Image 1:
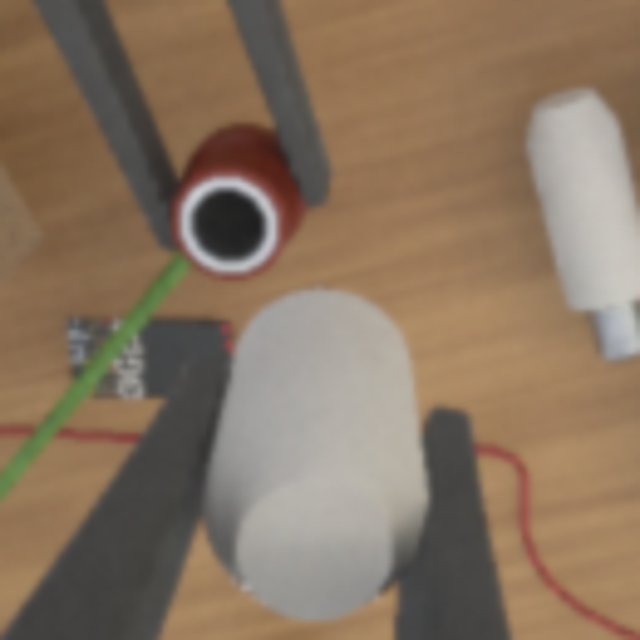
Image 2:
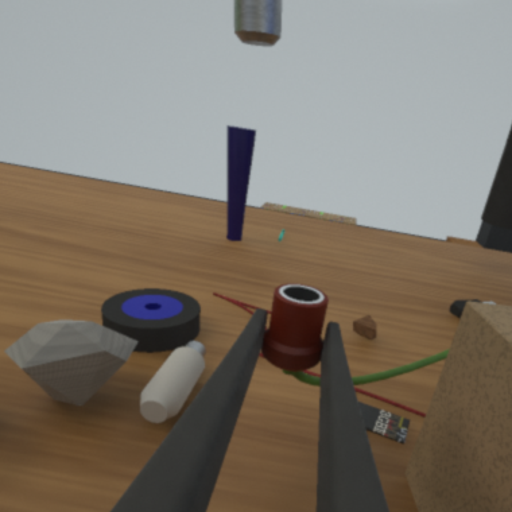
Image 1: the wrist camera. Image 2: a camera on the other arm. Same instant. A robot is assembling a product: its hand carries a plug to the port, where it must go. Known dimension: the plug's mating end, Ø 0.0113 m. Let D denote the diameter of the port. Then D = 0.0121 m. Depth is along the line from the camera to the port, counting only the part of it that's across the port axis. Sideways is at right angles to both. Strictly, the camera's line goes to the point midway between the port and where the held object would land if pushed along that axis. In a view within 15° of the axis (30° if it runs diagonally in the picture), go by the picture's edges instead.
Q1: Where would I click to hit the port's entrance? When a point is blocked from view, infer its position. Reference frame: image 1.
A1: (228, 225)
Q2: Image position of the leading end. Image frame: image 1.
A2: (324, 334)
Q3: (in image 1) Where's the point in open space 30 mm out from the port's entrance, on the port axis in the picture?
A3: (196, 292)
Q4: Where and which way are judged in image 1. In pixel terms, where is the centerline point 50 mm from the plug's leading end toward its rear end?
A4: (315, 526)
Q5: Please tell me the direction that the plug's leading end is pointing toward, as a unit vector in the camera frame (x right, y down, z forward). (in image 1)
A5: [-0.03, -0.40, 0.92]
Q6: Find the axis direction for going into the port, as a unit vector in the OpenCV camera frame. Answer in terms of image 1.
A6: [0.04, -0.46, 0.89]
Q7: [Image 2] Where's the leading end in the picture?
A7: (257, 43)
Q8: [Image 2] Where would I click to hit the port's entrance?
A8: (301, 293)
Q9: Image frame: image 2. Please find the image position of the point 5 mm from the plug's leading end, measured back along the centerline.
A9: (258, 18)
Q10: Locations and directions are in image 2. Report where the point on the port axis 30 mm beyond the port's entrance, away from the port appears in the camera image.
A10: (318, 198)
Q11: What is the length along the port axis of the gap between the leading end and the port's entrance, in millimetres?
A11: 63.5 mm
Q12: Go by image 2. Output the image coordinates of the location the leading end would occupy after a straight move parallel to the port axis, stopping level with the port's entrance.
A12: (235, 282)
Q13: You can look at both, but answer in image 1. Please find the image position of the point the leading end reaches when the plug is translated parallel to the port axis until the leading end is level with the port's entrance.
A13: (359, 179)
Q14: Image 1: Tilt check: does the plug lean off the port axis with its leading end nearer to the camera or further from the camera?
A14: Further
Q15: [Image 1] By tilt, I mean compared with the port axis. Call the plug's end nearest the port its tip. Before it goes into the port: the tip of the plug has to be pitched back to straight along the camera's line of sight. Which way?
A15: Toward the lens
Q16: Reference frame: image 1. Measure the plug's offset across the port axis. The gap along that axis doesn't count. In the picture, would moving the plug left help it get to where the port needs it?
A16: Yes
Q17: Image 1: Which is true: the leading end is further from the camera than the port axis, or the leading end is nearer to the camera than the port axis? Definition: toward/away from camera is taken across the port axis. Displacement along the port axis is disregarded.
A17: Nearer
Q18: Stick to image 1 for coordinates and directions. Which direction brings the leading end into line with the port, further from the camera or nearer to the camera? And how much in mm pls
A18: Further, 14.0 mm
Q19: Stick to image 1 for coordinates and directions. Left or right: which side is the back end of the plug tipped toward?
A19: Right
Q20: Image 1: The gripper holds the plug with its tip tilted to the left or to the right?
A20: The tip is tilted to the left.
